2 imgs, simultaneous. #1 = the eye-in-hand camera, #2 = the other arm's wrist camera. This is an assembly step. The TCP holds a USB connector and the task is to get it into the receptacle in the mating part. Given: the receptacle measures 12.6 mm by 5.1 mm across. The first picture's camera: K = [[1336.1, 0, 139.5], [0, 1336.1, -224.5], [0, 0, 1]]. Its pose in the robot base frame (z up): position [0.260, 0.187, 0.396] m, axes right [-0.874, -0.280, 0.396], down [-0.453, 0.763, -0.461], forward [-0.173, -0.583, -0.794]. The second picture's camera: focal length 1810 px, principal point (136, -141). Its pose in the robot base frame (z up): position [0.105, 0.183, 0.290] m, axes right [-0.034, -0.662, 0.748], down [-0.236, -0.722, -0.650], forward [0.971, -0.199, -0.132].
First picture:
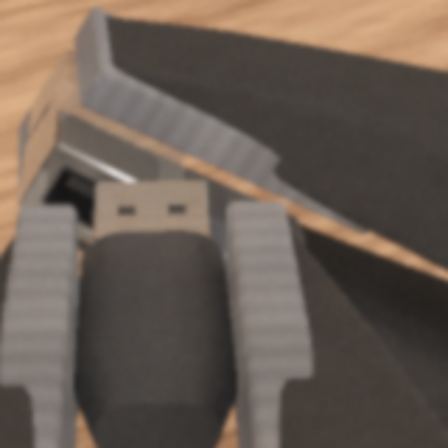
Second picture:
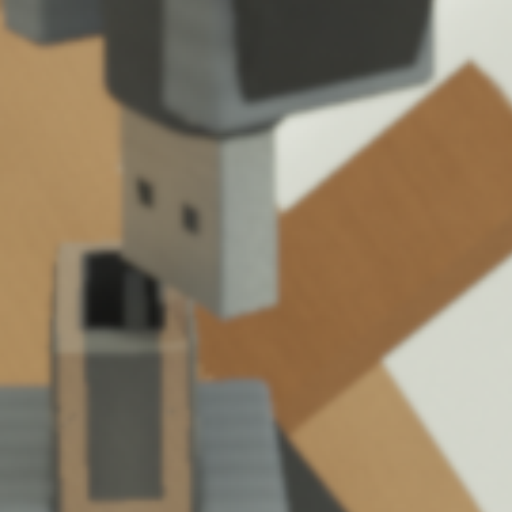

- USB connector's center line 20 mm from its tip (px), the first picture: (154, 317)

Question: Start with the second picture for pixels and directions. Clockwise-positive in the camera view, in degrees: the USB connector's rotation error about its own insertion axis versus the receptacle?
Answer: -31°
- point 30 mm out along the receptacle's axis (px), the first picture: (95, 400)
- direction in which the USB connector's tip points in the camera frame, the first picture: [-0.01, -0.26, 0.97]
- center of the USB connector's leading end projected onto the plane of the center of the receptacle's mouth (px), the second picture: (197, 309)
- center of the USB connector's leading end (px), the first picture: (151, 198)
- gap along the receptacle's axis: 2.0 mm
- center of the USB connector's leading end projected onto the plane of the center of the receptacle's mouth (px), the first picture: (150, 188)
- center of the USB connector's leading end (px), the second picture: (197, 280)
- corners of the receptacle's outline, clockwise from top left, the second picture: (85, 252), (156, 250), (162, 329), (82, 331)
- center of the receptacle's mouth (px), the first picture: (102, 209)

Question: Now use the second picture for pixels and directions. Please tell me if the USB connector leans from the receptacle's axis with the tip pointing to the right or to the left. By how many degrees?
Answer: 0°

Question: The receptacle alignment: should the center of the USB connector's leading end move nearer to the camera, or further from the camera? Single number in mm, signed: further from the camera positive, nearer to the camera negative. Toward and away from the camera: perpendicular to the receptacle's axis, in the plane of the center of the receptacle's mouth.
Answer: 3.2

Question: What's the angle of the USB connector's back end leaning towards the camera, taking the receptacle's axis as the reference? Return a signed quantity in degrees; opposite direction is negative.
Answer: 0
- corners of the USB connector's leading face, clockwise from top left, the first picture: (95, 181), (205, 178), (206, 215), (97, 217)
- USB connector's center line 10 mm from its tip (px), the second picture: (195, 135)
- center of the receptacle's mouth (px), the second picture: (121, 289)

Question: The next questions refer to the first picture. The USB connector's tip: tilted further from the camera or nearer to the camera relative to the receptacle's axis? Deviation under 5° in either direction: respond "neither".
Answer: neither
